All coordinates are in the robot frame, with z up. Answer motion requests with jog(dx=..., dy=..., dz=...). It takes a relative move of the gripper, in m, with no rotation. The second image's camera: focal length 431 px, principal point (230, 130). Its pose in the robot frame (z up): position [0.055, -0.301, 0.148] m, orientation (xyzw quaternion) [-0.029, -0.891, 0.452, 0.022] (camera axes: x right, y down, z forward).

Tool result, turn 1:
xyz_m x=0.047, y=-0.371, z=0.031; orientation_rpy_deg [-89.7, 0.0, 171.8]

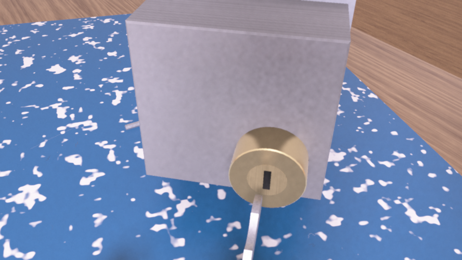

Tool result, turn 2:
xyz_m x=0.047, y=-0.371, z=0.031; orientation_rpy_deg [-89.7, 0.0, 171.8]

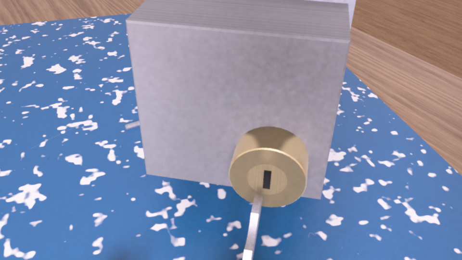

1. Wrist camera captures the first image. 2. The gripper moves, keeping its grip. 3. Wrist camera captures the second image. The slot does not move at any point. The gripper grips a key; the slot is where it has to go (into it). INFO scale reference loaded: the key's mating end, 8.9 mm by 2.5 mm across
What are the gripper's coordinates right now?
x=0.047, y=-0.371, z=0.031
